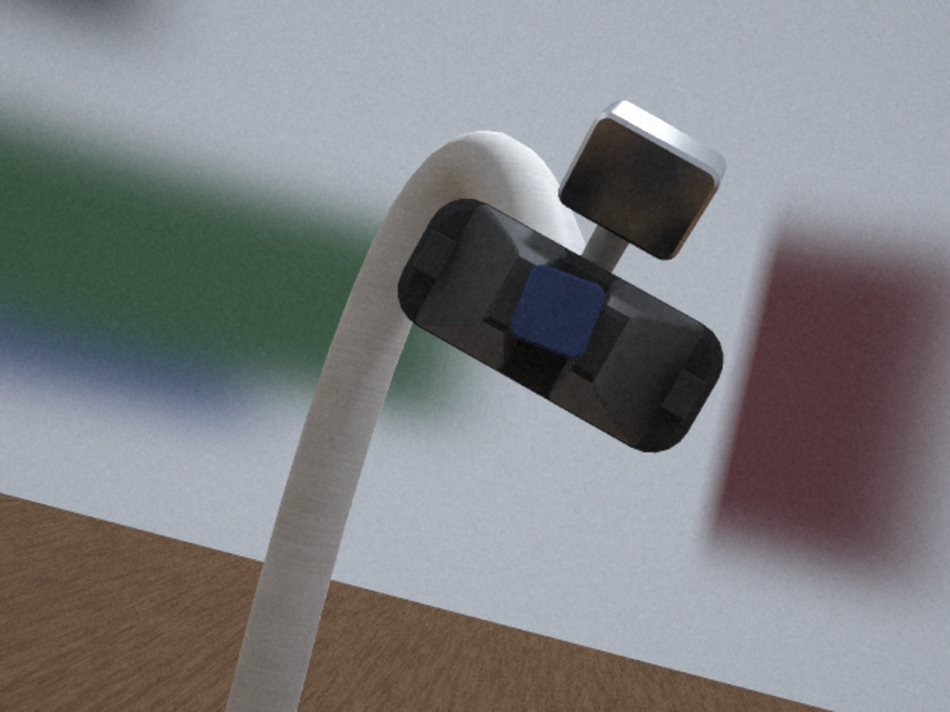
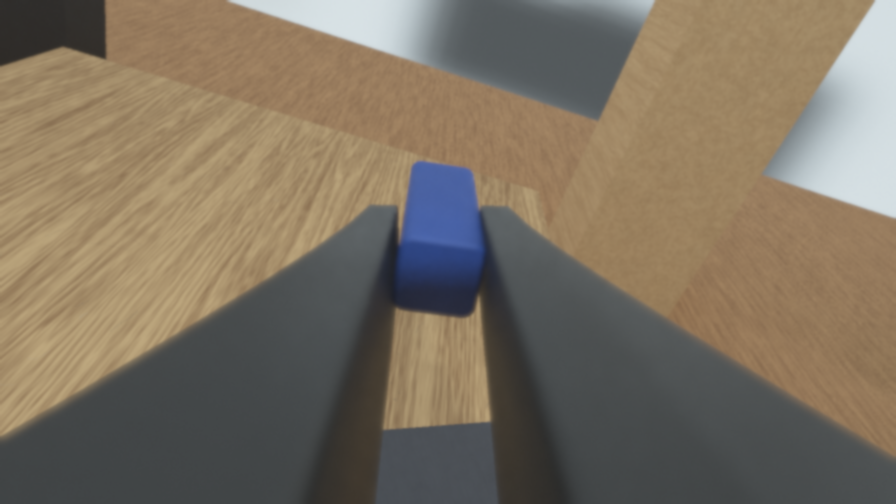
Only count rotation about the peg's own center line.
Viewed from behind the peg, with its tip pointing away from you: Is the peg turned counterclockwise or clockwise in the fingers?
Clockwise
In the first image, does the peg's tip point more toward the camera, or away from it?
Toward
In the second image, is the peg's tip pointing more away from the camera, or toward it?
Away
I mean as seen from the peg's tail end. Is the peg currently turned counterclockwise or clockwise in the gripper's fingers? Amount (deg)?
9° clockwise
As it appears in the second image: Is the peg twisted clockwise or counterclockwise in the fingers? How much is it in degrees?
9° clockwise
